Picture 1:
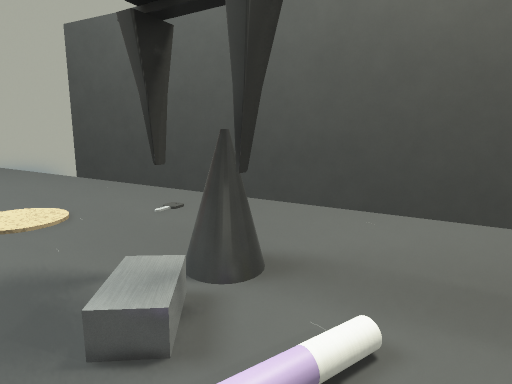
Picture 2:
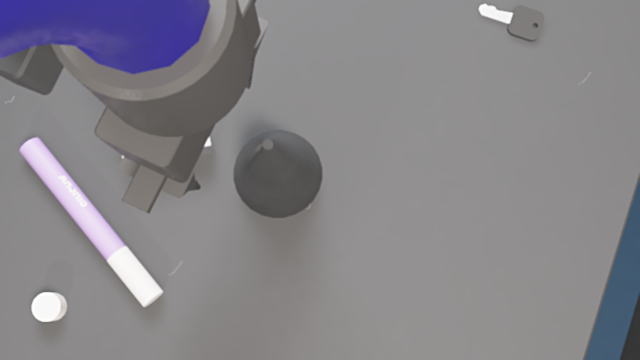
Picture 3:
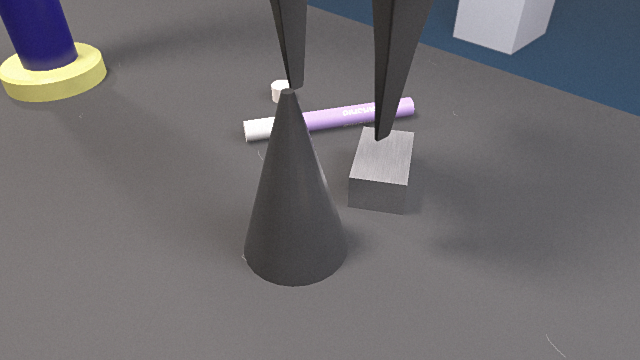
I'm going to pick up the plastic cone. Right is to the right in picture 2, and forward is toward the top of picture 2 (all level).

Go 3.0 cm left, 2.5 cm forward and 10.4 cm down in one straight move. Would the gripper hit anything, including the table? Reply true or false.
true
